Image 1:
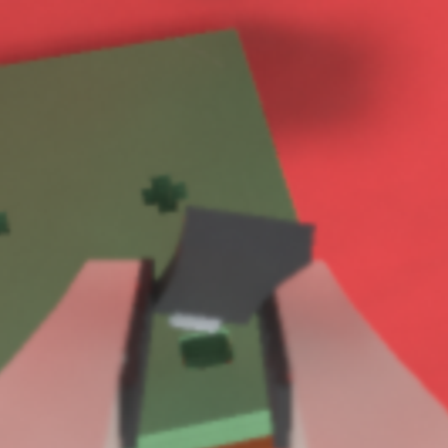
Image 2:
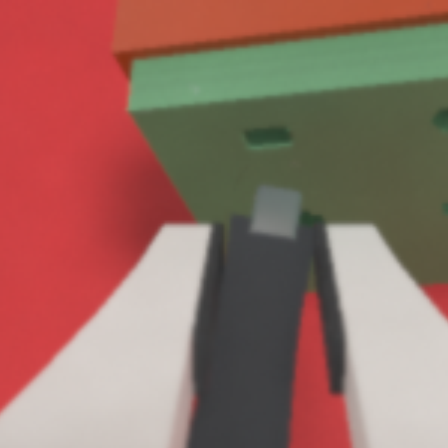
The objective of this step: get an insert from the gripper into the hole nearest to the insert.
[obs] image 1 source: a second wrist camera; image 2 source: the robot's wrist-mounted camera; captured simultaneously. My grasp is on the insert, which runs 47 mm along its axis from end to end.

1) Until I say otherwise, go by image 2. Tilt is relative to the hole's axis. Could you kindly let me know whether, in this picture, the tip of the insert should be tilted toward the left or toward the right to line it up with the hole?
The tip should be tilted toward the left.

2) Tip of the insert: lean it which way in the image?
Left

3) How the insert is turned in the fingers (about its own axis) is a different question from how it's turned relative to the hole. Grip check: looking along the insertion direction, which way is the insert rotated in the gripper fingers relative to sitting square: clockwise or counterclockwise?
Clockwise

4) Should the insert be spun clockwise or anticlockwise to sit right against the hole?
anticlockwise

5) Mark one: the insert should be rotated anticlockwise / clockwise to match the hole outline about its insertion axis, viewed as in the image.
anticlockwise

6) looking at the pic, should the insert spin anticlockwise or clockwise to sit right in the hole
anticlockwise

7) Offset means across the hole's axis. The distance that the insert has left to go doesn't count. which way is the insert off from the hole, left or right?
right

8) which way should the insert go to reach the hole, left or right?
left

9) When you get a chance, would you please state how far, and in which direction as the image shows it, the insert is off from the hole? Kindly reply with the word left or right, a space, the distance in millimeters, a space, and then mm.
right 1.9 mm

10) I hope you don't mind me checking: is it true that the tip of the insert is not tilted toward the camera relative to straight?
Yes

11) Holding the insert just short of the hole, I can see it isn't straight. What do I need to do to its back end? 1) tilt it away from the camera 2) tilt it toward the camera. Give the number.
1
